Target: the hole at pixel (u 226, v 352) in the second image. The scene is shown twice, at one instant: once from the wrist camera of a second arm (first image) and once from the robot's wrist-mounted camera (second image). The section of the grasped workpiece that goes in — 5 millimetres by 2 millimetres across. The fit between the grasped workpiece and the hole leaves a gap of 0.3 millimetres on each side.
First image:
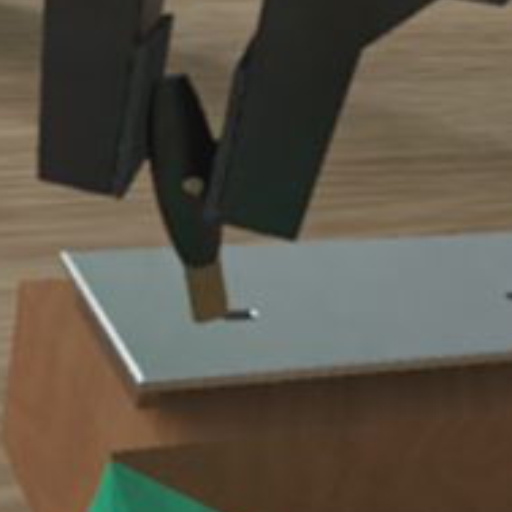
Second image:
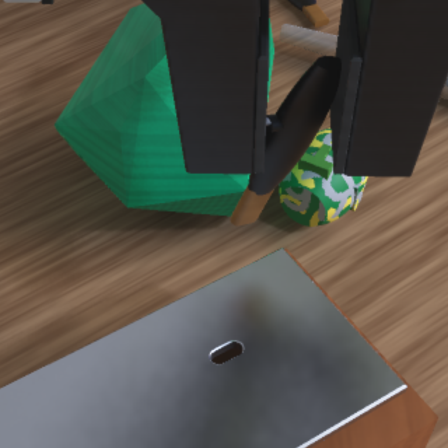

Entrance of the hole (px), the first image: (237, 314)
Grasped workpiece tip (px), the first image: (211, 317)
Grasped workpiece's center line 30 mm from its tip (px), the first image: (170, 91)
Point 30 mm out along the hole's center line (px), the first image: (280, 122)
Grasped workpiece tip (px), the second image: (242, 219)
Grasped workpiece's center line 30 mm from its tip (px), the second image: (324, 73)
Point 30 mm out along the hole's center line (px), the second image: (226, 219)
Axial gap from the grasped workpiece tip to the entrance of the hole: 9.7 mm
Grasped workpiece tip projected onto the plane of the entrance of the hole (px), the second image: (241, 259)
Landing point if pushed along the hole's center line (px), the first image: (198, 380)
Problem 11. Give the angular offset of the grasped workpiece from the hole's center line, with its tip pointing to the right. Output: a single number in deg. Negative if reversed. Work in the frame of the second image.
-19.9
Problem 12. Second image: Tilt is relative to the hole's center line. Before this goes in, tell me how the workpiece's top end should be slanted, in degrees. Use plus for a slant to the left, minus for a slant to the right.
+19.9°
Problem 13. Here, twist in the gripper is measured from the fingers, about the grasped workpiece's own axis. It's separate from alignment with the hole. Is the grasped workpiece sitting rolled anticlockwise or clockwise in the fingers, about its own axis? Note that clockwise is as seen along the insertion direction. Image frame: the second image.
Anticlockwise
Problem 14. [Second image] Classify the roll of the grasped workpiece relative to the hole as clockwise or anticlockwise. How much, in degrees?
Clockwise, 2.5 degrees
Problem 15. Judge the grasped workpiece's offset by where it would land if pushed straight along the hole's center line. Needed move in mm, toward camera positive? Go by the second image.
19.2 mm
